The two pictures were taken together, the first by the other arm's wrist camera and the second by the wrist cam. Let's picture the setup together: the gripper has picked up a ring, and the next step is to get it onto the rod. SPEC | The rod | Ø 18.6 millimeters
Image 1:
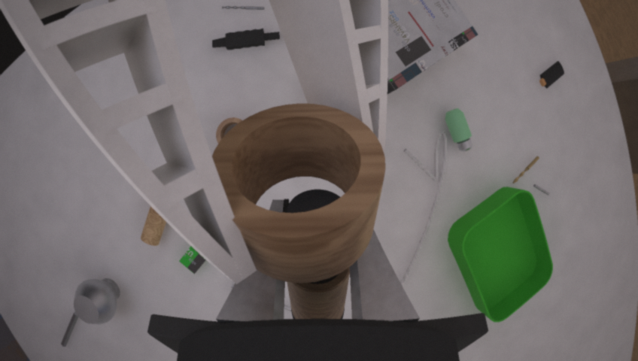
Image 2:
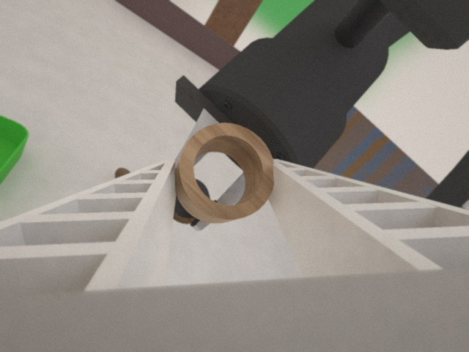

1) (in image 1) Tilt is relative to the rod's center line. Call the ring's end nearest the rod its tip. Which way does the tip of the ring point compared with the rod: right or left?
Right
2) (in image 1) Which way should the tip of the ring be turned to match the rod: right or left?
Left
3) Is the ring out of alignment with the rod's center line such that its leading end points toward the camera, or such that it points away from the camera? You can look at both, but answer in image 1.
Away
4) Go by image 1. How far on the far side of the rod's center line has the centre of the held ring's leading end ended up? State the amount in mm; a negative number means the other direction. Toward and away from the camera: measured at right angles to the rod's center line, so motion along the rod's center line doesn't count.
-12.2
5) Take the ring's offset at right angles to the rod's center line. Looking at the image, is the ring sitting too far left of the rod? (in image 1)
Yes
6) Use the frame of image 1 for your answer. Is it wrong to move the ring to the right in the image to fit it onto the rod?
No
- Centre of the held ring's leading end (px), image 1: [302, 216]
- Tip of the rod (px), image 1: [317, 210]
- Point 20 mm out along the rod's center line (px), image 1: [317, 159]
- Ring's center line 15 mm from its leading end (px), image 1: [297, 178]
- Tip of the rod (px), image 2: [189, 197]
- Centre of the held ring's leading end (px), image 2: [216, 181]
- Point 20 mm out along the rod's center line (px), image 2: [190, 194]
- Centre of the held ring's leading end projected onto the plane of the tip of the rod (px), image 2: [213, 184]
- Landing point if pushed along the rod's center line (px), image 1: [304, 243]
